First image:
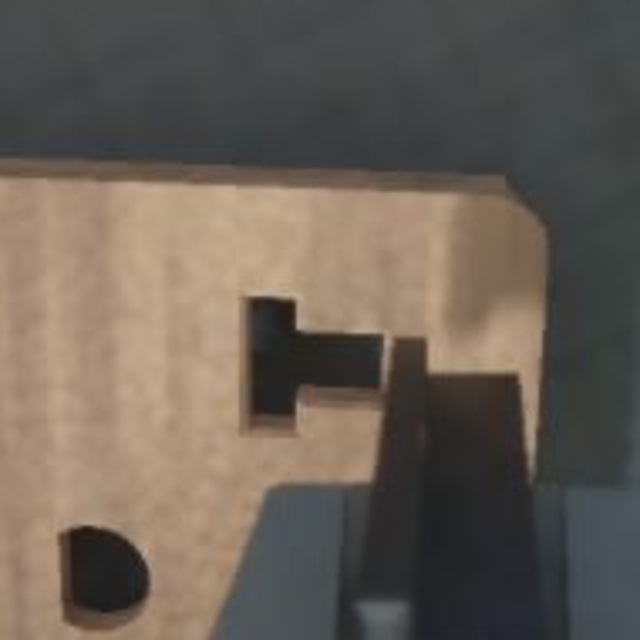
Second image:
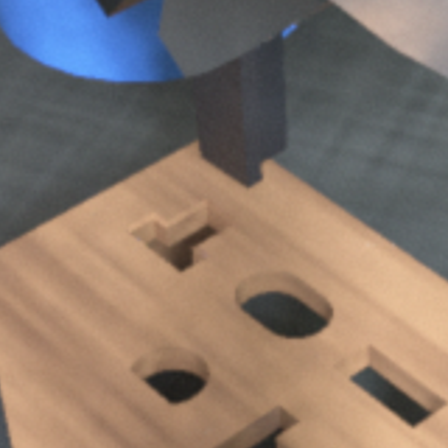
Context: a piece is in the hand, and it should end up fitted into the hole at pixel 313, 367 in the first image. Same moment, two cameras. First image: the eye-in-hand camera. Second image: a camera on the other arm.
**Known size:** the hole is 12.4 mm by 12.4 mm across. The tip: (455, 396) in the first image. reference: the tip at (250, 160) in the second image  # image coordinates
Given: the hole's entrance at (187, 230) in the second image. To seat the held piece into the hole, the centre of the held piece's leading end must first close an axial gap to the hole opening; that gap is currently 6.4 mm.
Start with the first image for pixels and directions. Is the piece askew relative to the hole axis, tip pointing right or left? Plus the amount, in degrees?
0°

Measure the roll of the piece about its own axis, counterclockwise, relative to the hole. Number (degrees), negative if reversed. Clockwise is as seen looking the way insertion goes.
2
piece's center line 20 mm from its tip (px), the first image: (454, 477)
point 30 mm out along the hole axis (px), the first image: (280, 486)
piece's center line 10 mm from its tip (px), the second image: (247, 107)
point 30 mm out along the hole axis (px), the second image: (171, 66)
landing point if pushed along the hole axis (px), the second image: (252, 193)
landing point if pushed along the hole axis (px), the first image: (456, 374)

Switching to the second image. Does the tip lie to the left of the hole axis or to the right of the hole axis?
right

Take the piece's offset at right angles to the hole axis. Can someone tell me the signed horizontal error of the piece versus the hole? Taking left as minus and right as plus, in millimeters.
+10.4 mm
